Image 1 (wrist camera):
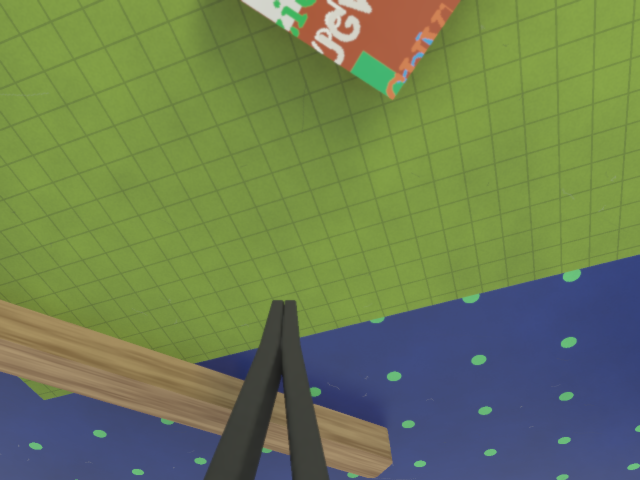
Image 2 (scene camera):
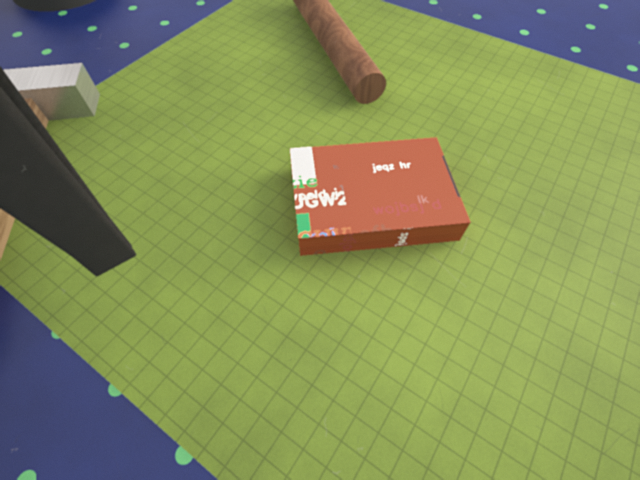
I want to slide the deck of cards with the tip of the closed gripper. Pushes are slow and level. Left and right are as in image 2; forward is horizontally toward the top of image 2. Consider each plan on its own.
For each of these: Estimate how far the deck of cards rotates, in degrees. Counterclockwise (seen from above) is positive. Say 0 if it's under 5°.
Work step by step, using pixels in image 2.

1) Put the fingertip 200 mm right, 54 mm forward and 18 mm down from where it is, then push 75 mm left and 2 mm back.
Center of mass: (372, 193)
Path: (528, 188) to (391, 191)
The line of the push goes through the center of mass.
That leaves almost no lever to turn it.
Answer: 0

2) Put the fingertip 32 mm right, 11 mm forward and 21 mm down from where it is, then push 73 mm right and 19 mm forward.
Center of mass: (372, 193)
Path: (207, 261) to (356, 228)
Looking along the push, its line passes 19 mm right of the center of mass.
Pushing on the right turns it counterclockwise.
Answer: 22

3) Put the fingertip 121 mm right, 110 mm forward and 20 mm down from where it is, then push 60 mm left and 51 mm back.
Center of mass: (372, 193)
Path: (373, 122) to (272, 183)
Looking along the push, its line passes 41 mm right of the center of mass.
Pushing on the right turns it counterclockwise.
Answer: 18
